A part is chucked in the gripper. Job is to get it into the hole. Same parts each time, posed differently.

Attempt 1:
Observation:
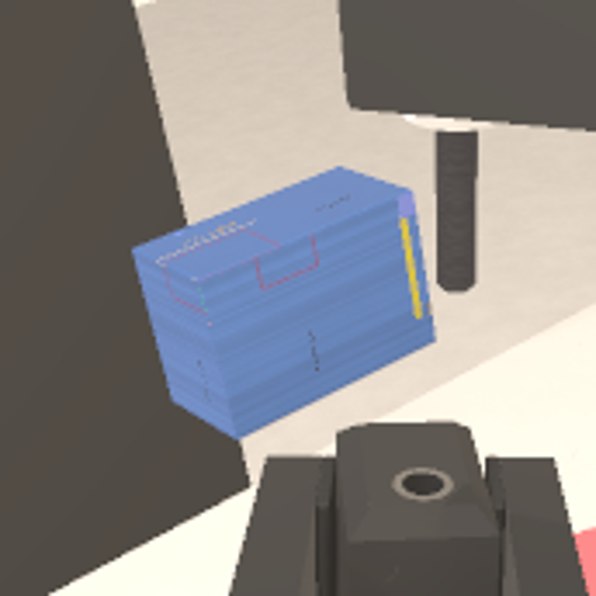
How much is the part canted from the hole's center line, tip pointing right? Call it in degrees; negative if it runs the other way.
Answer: 2.1
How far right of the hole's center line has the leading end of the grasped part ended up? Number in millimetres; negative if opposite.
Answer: 3
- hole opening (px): (423, 484)
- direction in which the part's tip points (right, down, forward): [-0.01, 0.86, 0.51]

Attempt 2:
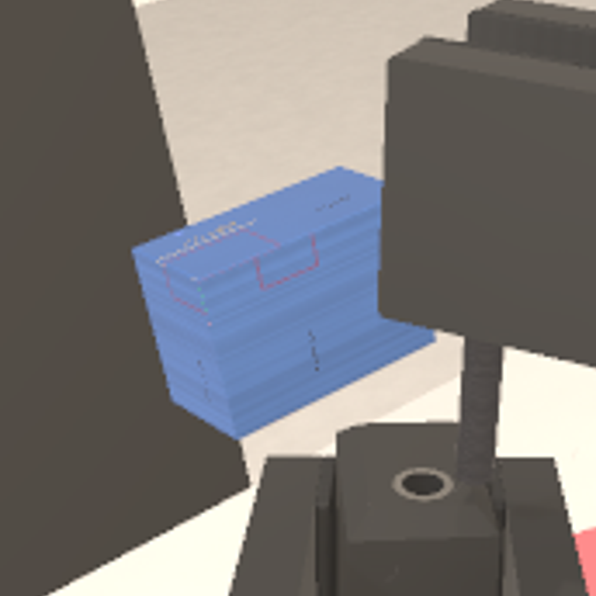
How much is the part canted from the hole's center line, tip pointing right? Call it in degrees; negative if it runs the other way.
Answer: -1.2
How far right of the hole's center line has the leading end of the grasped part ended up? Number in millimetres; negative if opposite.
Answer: 5
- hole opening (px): (423, 484)
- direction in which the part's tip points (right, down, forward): [-0.07, 0.91, 0.42]

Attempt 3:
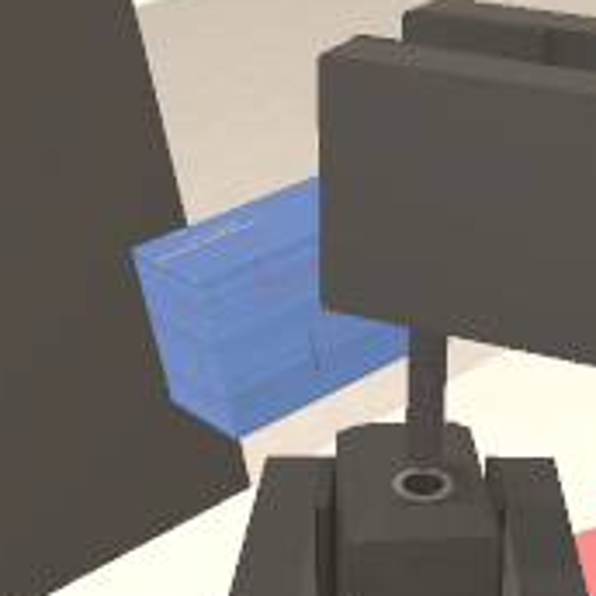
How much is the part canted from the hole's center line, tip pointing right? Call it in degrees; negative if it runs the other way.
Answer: 0.0
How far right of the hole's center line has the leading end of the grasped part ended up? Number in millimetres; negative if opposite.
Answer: 0
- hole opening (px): (423, 484)
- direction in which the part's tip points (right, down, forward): [-0.05, 0.88, 0.47]

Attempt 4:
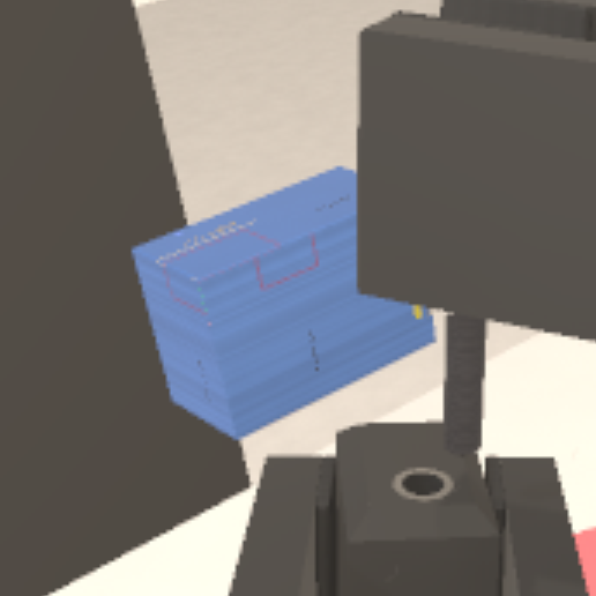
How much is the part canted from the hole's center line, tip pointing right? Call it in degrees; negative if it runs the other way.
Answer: 0.7
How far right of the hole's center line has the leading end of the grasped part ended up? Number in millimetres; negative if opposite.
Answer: 4
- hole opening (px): (423, 484)
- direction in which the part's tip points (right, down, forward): [-0.04, 0.87, 0.50]

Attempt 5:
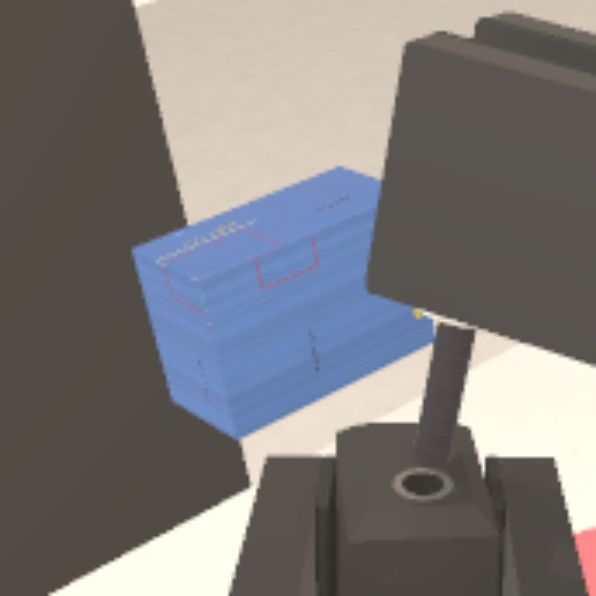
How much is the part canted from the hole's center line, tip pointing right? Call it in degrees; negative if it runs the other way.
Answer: -8.2
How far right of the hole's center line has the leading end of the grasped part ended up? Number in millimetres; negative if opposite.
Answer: 1
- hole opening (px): (423, 484)
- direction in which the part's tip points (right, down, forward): [-0.19, 0.89, 0.43]

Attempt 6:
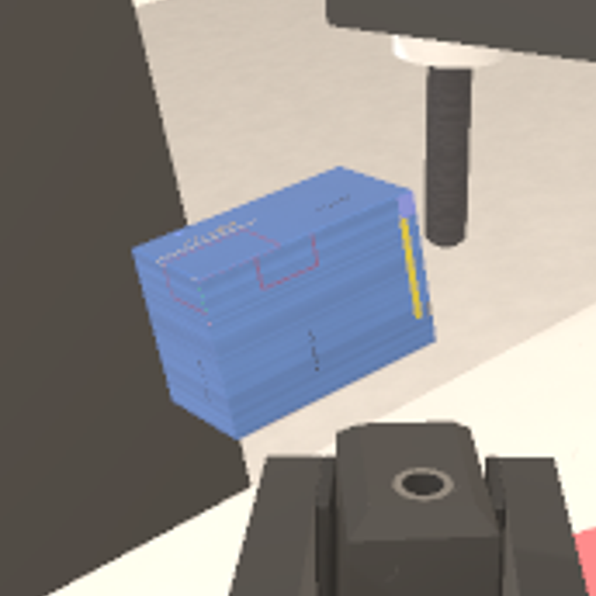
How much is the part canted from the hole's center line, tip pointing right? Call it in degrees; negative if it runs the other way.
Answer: 0.6
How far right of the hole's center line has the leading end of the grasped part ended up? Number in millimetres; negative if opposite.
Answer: 1
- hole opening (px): (423, 484)
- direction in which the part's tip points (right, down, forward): [-0.04, 0.87, 0.50]

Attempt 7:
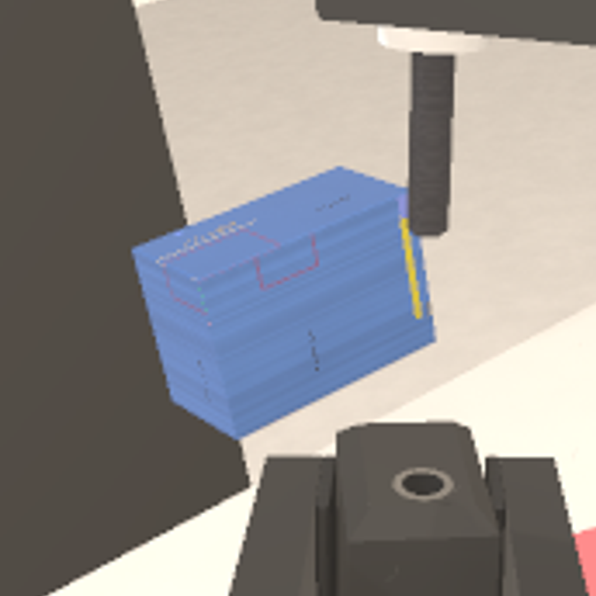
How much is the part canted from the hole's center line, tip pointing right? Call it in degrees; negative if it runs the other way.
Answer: 0.0
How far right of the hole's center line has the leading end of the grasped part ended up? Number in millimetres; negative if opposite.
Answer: 0
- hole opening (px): (423, 484)
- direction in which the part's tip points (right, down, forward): [-0.05, 0.90, 0.43]

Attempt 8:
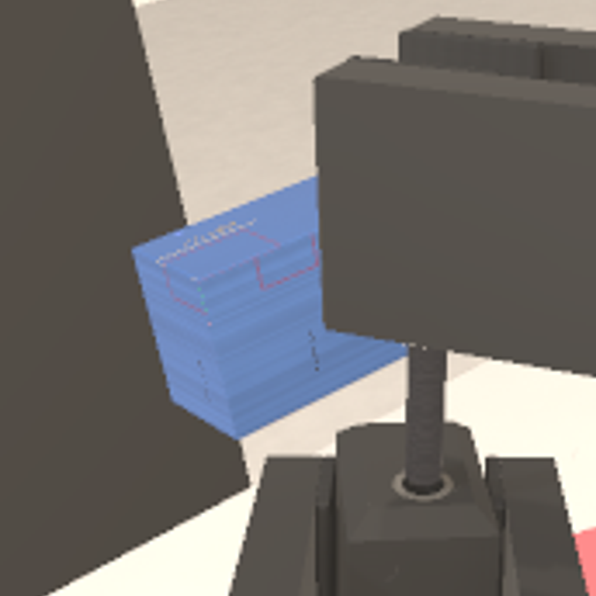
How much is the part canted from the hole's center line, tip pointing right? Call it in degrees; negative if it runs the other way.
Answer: 0.1
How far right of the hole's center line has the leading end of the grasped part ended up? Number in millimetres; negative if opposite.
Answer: 0
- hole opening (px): (423, 484)
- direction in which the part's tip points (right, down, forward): [-0.05, 0.88, 0.47]
